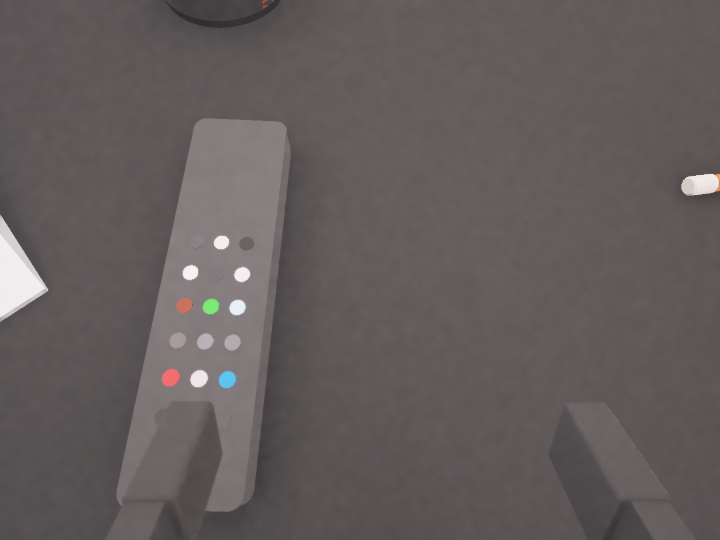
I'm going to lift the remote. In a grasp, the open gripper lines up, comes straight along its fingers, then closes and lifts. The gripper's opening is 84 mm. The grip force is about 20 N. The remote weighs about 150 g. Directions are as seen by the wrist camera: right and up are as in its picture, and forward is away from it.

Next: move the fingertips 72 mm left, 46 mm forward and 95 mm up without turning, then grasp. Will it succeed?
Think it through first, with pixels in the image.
Open fingertips: (56, 112) and (295, 116)
Their height above the table: 86 mm
Way in: clear.
Between the pads: nothing. They close 79 mm to the side of it.
Answer: No
